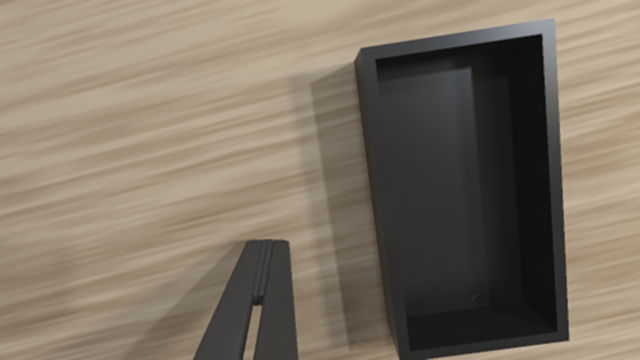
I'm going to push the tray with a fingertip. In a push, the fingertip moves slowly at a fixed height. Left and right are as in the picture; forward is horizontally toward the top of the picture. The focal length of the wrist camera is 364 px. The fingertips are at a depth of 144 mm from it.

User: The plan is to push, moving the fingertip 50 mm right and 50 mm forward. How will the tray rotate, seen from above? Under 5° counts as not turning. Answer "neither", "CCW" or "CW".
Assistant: CW
